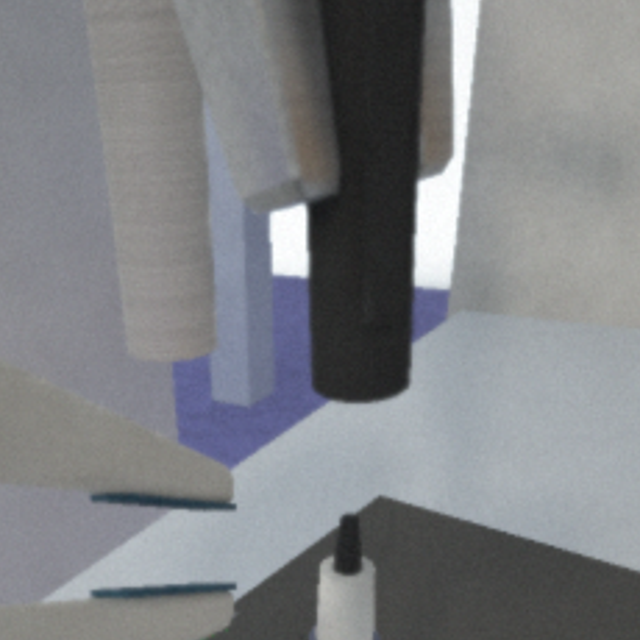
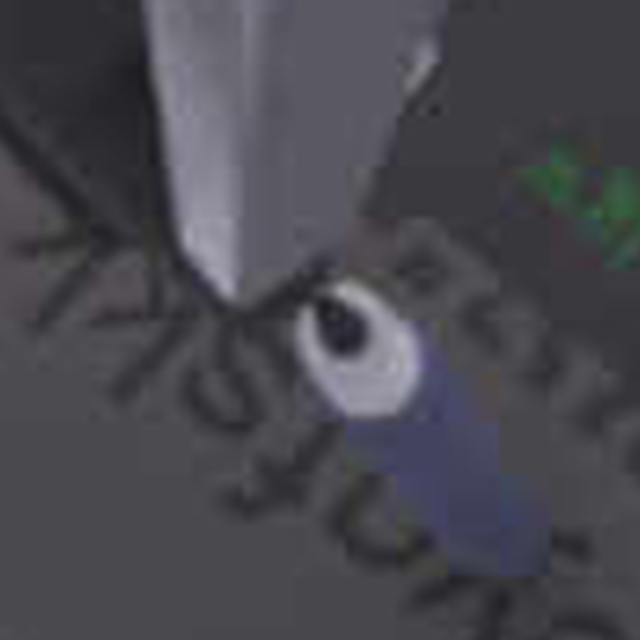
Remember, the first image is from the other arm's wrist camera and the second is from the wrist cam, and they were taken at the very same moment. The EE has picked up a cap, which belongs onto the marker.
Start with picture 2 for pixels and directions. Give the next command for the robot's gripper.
Tilt the cap's upper end 2° right and 3° toward the bottom of the picture, pivoting on its bottom. Shift the cap 1.8 mm right. Then slide it straight on.
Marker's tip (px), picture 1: (349, 518)
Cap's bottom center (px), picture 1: (360, 384)
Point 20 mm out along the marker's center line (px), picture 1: (355, 382)
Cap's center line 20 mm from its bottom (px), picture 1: (361, 215)
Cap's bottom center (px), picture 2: (252, 248)
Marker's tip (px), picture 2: (326, 308)
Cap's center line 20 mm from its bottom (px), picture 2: (180, 157)
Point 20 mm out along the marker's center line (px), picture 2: (278, 244)
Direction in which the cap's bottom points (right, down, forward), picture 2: [0.26, 0.28, 0.92]
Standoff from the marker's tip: 20.2 mm
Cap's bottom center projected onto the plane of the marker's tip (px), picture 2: (304, 312)
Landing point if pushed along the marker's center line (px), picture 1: (353, 524)
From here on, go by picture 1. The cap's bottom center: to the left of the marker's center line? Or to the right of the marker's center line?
Right
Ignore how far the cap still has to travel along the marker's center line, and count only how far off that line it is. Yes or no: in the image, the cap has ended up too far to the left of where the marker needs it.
No
